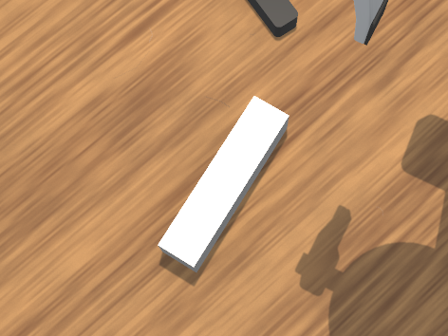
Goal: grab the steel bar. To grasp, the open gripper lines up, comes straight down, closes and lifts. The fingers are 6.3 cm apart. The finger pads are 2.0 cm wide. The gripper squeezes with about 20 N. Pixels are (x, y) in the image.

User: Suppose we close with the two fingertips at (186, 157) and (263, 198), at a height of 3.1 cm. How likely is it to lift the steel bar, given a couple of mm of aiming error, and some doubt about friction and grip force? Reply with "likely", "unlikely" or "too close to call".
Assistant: too close to call
